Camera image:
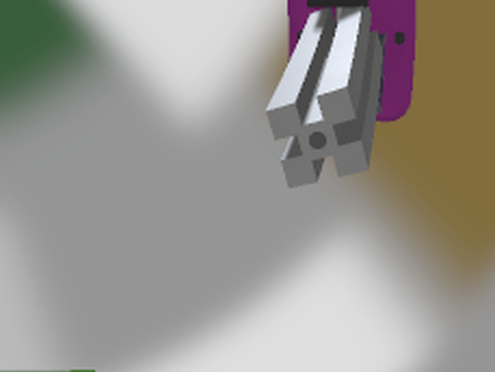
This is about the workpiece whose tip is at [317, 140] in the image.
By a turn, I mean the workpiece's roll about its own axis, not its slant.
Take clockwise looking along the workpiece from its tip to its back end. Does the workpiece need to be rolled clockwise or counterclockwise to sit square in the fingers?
Clockwise
